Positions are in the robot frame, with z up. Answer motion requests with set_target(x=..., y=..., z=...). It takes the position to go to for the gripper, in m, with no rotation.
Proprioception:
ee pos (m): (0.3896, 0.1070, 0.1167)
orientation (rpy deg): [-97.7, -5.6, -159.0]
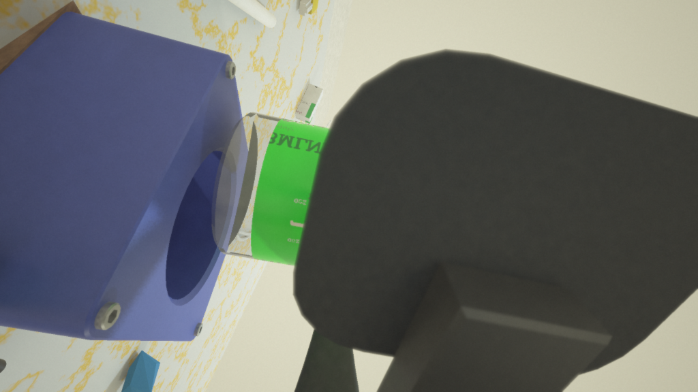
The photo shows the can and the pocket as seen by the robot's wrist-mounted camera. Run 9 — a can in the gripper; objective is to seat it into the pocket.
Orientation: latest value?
[-97.7, -5.6, -159.0]
